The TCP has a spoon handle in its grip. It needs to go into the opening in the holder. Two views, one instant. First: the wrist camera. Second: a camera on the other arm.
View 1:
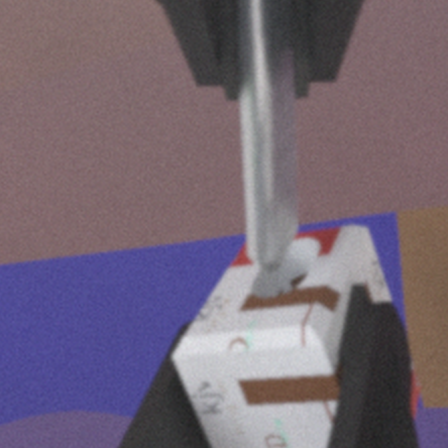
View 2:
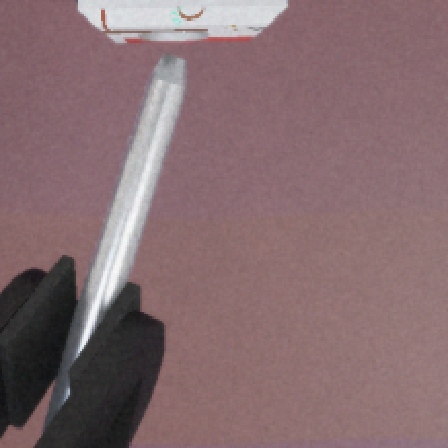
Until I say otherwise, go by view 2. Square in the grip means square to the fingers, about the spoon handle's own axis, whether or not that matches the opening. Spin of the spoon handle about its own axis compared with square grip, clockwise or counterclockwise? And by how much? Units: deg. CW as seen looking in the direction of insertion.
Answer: Clockwise, 24°
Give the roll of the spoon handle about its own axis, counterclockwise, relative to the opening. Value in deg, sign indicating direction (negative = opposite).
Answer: -5
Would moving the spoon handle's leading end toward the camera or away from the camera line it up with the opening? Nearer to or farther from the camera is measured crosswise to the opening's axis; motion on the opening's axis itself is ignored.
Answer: Away
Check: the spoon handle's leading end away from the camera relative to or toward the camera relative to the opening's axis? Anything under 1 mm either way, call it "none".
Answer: Toward
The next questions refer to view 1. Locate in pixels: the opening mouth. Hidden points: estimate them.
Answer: (286, 266)
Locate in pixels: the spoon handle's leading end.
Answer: (274, 259)
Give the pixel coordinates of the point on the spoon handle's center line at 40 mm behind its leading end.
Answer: (266, 48)
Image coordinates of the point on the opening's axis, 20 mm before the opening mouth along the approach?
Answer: (250, 170)
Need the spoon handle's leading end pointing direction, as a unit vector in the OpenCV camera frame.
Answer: [0.03, 0.93, 0.37]
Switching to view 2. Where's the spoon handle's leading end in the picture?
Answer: (174, 57)
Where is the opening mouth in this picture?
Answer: (173, 36)
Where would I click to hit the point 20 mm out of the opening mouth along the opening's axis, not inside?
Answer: (175, 164)
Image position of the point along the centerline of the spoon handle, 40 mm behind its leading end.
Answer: (94, 316)
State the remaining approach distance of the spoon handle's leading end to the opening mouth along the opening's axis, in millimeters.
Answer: 3.6 mm
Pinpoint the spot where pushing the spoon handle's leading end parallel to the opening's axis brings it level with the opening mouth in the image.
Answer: (174, 34)
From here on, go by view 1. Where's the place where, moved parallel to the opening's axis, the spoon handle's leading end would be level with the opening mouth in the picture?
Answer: (280, 275)
